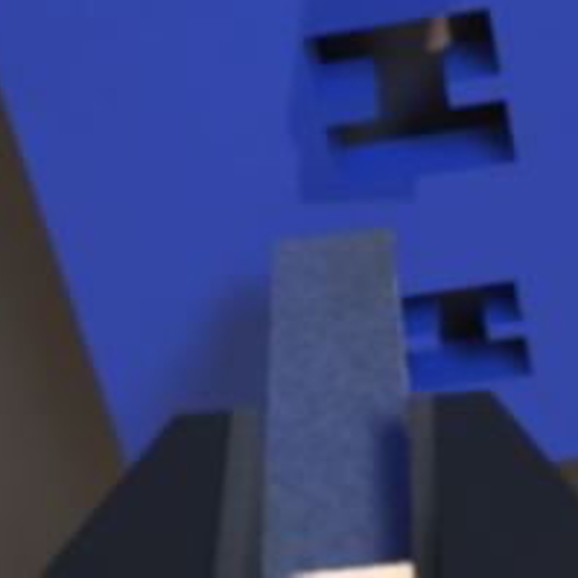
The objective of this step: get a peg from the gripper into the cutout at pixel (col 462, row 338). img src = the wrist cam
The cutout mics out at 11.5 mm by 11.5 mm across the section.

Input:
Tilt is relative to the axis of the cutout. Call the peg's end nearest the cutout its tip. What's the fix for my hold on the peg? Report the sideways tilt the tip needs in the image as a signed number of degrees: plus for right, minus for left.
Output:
2°
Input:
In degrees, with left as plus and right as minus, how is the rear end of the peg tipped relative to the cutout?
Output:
-2°
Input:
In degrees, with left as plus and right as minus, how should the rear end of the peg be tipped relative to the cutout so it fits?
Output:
+2°
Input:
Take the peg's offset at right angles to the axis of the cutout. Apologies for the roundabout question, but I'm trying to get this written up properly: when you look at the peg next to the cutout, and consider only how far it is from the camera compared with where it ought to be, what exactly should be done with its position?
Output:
Move it farther from the camera
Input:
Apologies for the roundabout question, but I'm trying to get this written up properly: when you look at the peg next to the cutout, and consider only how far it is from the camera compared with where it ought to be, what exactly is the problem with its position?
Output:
It's too close to the camera
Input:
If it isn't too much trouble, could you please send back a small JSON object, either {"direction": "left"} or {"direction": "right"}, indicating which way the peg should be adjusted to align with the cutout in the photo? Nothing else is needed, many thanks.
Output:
{"direction": "right"}
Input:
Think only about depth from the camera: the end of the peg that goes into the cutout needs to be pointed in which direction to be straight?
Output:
Toward the camera
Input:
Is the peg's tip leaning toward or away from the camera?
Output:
It's leaning away from the camera.
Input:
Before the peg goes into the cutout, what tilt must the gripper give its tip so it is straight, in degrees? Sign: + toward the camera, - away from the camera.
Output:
+4°
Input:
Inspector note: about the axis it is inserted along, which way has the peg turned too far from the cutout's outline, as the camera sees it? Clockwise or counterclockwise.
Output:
clockwise
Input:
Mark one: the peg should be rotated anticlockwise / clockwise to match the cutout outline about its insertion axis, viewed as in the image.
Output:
anticlockwise
